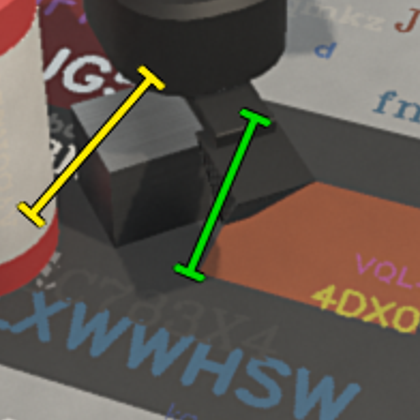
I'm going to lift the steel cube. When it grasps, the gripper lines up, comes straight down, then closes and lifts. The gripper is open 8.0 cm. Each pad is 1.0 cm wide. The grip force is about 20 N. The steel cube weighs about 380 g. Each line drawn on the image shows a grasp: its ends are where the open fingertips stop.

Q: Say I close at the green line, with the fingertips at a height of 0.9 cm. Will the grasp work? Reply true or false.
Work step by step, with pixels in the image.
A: Open fingertips: [189, 272] and [255, 117]
Way in: clear.
The fingers overlap it by 2.7 cm from their tips.
They meet a corner or a slope.
That's too steep for friction to hold.
Answer: false
